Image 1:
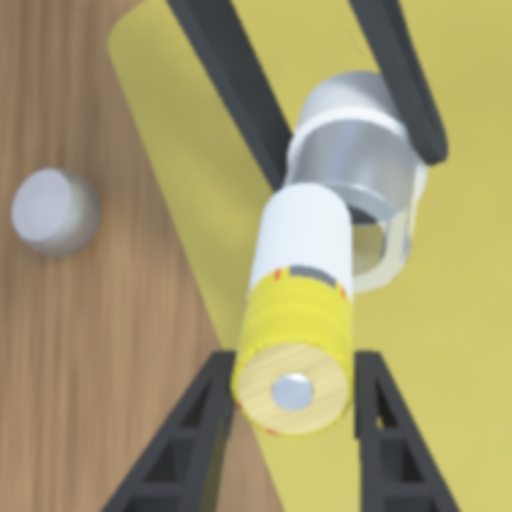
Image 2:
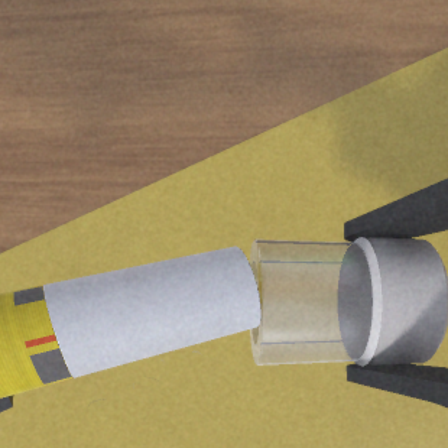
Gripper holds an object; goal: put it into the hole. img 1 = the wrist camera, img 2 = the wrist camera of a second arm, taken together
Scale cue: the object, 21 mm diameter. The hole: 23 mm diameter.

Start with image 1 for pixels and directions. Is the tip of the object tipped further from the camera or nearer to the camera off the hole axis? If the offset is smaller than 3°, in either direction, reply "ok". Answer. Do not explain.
further

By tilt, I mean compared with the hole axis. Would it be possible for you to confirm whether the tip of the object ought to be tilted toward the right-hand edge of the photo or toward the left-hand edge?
It ought to be tilted toward the right-hand edge.

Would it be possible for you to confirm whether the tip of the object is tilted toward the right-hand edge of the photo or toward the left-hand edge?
It is tilted toward the left-hand edge.

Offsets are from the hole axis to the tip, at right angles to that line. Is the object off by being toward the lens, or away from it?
Toward the lens, 4.7 mm.

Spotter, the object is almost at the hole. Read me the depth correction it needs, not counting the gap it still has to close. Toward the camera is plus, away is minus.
-4.7 mm
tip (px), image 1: x=306, y=225
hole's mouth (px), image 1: x=340, y=241
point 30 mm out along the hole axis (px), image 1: x=320, y=326
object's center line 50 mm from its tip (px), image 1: x=297, y=331
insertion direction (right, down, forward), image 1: [0.14, -0.72, 0.68]
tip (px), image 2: x=246, y=287
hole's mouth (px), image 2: x=254, y=303
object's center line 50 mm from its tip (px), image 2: x=20, y=341
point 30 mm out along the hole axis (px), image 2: x=136, y=303
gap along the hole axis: 2.9 mm
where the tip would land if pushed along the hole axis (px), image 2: x=258, y=287
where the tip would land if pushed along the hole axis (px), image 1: x=308, y=217

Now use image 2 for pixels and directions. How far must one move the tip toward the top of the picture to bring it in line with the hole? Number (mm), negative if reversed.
-4.2

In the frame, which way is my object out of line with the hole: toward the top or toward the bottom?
top
